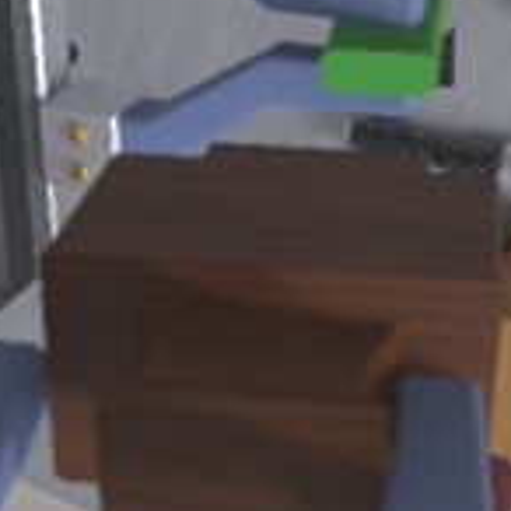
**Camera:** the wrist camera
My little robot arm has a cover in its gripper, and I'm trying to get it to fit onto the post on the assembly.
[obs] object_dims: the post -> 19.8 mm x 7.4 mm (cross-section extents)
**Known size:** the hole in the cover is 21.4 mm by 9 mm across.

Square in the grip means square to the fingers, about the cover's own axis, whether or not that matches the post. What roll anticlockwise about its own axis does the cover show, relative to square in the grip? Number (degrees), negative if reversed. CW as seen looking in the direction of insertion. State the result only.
0

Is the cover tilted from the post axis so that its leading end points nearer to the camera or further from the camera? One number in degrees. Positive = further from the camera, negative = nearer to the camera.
3

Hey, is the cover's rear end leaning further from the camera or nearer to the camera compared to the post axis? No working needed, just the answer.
nearer

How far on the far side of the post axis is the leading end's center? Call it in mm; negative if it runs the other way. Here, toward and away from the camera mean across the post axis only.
5.6

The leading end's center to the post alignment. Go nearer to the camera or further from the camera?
nearer
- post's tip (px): [378, 73]
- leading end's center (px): [316, 210]
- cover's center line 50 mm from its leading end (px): [267, 380]
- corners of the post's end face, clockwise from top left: [320, 48], [438, 55], [435, 97], [319, 90]
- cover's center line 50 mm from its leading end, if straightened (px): [264, 403]
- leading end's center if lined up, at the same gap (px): [353, 182]
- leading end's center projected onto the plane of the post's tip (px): [347, 98]
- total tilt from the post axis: 3°
